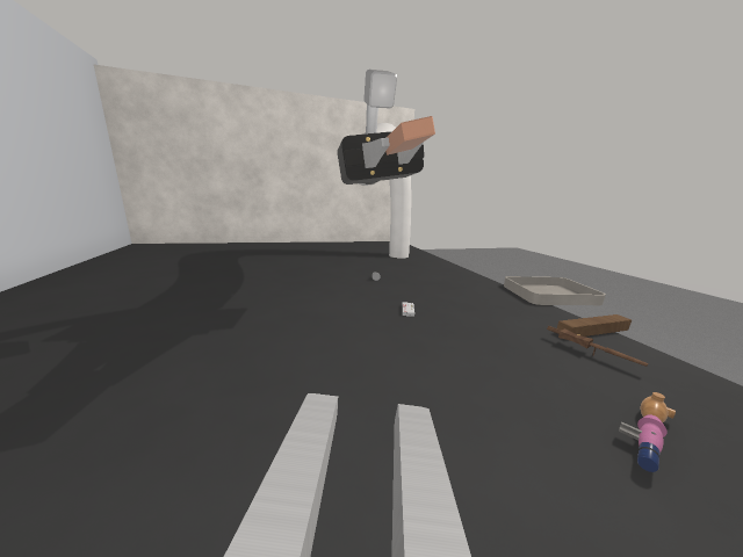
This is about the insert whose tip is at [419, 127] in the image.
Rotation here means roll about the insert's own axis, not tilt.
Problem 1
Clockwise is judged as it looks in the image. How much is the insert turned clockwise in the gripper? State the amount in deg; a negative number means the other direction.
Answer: -6
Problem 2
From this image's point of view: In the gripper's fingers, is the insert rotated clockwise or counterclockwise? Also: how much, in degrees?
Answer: 6° counterclockwise
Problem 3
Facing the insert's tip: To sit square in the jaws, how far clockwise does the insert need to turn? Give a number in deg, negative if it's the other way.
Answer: 6
